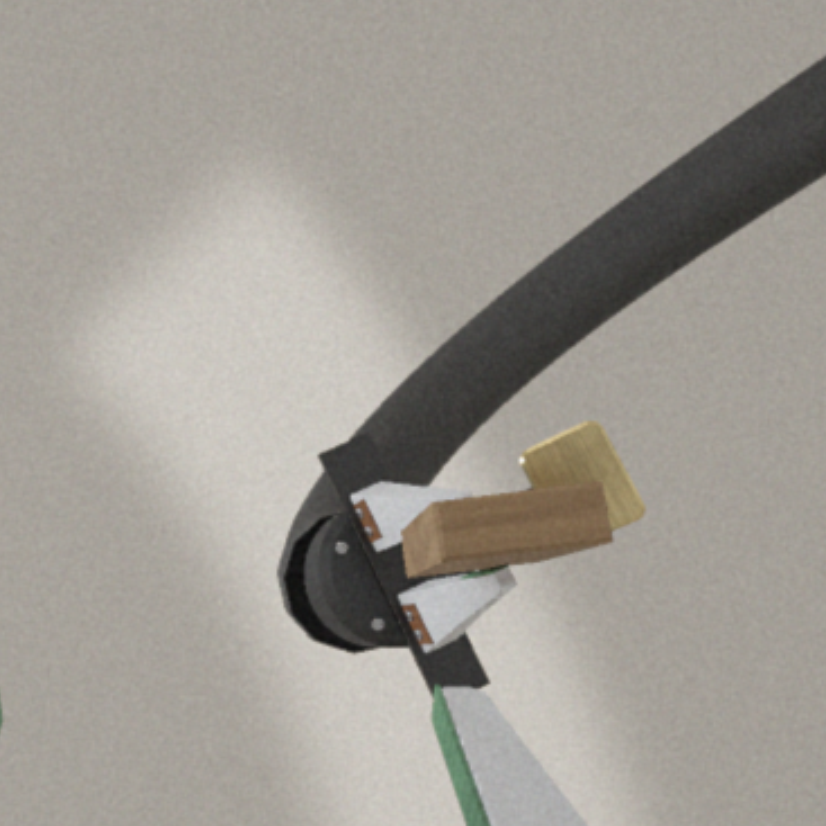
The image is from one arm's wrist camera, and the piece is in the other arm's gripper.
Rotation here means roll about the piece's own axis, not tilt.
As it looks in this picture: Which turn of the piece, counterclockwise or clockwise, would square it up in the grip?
Counterclockwise

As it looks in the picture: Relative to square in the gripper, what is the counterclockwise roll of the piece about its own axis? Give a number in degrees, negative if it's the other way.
-18
